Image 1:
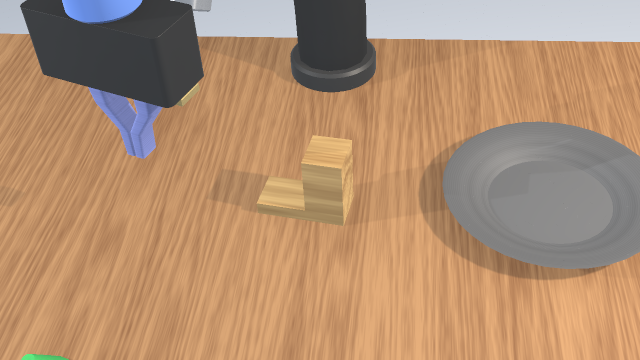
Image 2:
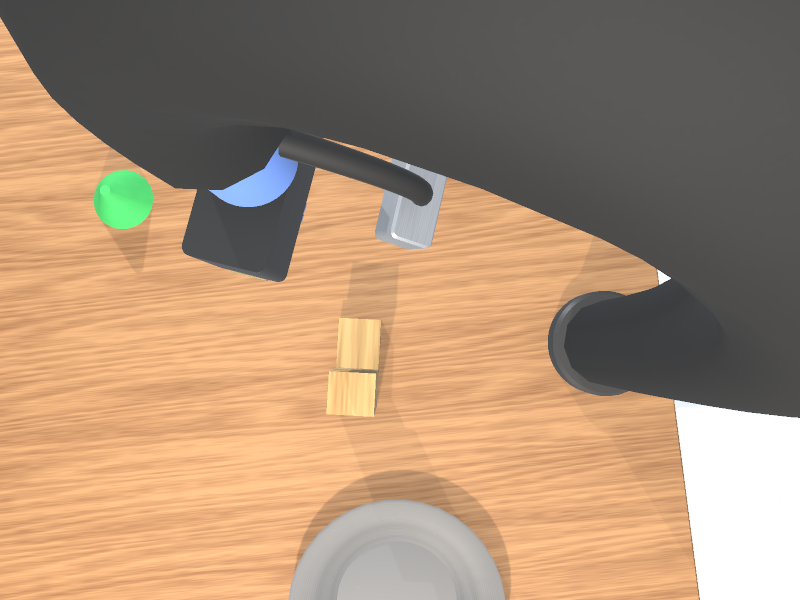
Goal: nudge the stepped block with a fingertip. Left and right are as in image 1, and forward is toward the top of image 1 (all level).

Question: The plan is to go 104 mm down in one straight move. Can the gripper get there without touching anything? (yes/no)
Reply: no
